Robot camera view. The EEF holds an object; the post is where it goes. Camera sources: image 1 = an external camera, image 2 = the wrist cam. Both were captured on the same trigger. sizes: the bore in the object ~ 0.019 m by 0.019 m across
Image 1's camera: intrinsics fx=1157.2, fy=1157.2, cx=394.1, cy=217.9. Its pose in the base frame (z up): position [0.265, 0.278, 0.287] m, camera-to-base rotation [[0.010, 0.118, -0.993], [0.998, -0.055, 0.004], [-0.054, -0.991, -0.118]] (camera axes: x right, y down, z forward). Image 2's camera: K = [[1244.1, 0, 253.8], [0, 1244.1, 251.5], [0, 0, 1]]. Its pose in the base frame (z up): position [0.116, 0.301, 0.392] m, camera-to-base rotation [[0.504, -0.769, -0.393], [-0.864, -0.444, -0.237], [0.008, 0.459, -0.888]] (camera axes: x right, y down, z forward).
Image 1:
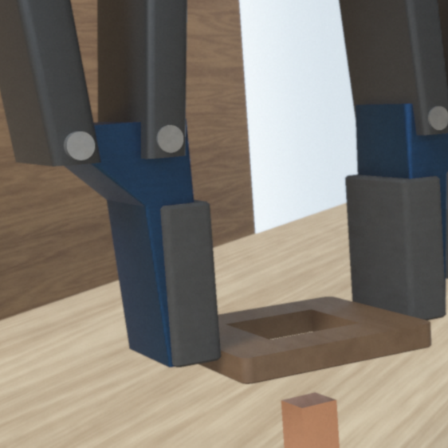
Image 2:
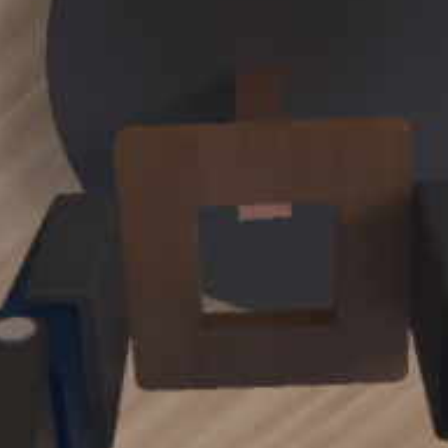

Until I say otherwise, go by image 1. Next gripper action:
Turn the object 3° counterclockwise, as seen from its back end. Then slide it straight on.
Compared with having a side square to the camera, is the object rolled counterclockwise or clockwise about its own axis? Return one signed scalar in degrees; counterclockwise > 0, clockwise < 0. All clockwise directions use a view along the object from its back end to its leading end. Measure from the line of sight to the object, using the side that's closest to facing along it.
27
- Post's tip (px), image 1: (308, 400)
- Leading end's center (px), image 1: (293, 347)
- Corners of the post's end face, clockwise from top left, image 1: (280, 400), (315, 392), (336, 399), (301, 408)
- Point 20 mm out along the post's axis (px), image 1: (301, 295)
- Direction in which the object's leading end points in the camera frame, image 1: [0.05, 0.99, 0.12]
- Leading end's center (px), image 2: (267, 251)
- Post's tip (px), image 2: (263, 194)
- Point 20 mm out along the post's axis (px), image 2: (265, 258)
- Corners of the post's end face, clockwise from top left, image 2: (234, 172), (287, 168), (291, 216), (239, 220)
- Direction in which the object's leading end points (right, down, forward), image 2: [-0.01, -0.46, 0.89]
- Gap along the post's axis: 10 mm
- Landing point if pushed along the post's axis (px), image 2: (266, 222)
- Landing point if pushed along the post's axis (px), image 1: (296, 395)
